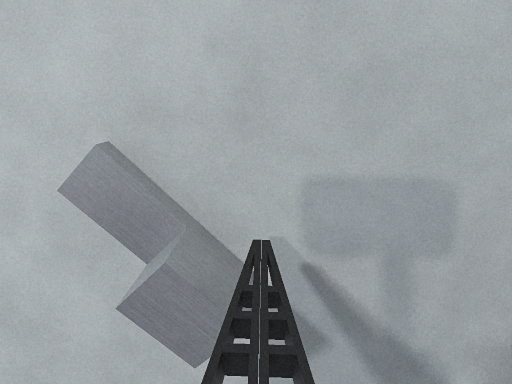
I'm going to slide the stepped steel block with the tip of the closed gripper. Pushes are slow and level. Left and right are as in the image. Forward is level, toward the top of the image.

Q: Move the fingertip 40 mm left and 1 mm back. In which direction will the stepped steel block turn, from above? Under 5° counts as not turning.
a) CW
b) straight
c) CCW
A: c

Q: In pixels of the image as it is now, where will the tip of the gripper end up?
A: (177, 243)

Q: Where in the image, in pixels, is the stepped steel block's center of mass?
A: (177, 265)
